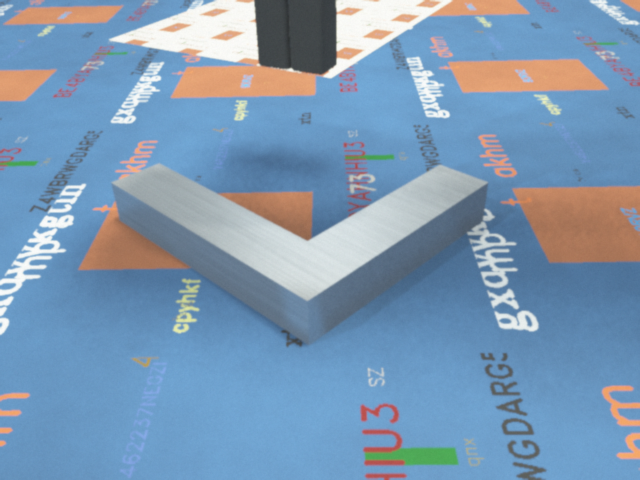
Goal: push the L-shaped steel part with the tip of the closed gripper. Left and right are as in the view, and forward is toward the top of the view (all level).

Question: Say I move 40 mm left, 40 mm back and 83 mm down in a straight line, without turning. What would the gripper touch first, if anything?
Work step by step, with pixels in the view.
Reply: Path of the gripper's tip: [297, 65] to [200, 310]
Height above the table: 75 mm to -8 mm
After 67 mm, a finger hits the L-shaped steel part at [226, 240].
Answer: The L-shaped steel part
